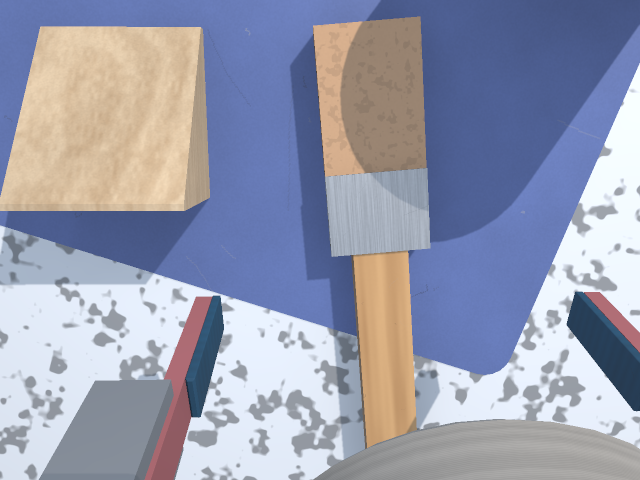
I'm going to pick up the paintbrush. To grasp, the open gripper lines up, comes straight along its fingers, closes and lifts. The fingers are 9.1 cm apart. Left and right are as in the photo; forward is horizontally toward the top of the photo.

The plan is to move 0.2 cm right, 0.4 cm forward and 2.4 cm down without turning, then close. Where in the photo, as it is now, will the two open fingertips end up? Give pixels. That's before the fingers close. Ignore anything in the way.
[242, 272] and [537, 269]

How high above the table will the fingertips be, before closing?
2.3 cm

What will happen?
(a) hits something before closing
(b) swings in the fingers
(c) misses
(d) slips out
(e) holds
c
